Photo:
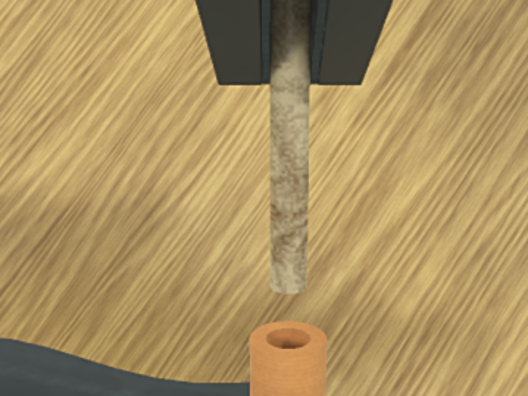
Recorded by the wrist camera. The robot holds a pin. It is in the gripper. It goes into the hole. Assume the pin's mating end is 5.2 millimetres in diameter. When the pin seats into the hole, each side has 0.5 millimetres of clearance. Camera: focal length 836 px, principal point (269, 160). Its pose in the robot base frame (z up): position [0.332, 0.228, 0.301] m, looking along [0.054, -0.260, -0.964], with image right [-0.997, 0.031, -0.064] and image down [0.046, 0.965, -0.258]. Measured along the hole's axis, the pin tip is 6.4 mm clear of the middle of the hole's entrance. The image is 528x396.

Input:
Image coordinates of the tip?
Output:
(288, 286)
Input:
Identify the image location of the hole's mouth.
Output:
(288, 338)
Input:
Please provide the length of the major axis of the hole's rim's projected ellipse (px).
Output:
45 px
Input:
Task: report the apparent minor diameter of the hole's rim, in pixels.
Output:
21 px
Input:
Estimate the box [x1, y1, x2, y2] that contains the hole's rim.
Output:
[265, 328, 310, 349]
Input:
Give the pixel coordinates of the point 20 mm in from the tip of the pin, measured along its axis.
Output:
(289, 144)
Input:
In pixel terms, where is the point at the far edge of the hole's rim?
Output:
(288, 328)
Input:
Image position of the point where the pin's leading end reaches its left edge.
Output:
(270, 286)
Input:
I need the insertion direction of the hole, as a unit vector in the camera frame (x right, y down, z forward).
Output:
[0.00, 0.97, 0.26]
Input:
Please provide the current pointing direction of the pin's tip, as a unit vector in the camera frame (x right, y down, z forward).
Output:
[0.00, 0.97, 0.26]
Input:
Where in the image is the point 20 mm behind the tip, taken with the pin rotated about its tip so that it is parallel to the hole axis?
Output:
(289, 144)
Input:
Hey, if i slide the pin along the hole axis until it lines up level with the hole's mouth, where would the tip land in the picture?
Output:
(288, 328)
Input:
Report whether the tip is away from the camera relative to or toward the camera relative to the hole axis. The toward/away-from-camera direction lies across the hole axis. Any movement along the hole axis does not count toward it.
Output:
Away
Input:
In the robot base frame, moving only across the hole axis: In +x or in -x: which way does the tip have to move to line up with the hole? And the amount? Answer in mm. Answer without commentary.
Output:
0 mm
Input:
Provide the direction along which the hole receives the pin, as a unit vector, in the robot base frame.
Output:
[0.06, 0.87, -0.50]
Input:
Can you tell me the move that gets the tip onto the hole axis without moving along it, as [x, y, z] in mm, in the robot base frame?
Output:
[0.0, 1.5, 2.6]
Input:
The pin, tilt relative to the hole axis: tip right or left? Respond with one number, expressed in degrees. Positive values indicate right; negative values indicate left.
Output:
0
